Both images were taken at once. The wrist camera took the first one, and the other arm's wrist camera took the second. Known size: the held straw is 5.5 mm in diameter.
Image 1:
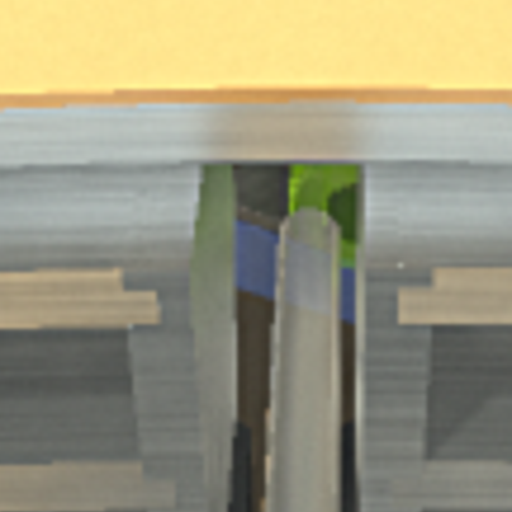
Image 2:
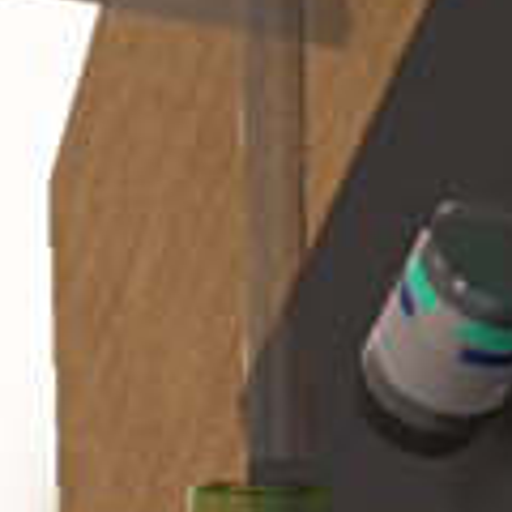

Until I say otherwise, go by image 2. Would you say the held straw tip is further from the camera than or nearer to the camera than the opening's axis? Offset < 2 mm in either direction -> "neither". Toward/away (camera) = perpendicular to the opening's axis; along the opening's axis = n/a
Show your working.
Image 2: leading end at (277,464), opening at (261,488)
Image 1: leading end at (309,235), opening at (358,213)
Let g be the gap along the axis, d the offset away from image 2's camera, and s the offset to the right in image 2
s ≈ 1.4 mm
In image 2 it looks 2.0 mm out along the axis: 1.0 g - 0.1 d = 2.0
In image 1 it looks -4.5 mm across the axis (right is positive): 1.0 d - 0.01 s = -4.5
Solving: g = 1.6 mm, d = -4.5 mm
=> Nearer
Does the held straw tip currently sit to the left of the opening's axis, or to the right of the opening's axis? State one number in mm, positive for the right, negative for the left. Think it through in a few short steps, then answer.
Leading end at (277,464), opening at (261,488)
Gap along the axis ≈ 1.6 mm
Pushed straight in, it lands at (277,482)
Its miss has a component of 16.4 px to the right
Scale that way ≈ 11.56 px/mm
Offset = 16.4 / 11.56 = 1.4 mm
=> 1.4
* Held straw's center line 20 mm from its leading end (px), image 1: (305,348)
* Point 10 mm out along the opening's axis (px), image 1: (359,266)
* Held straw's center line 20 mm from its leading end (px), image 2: (274,234)
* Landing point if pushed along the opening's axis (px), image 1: (309,226)
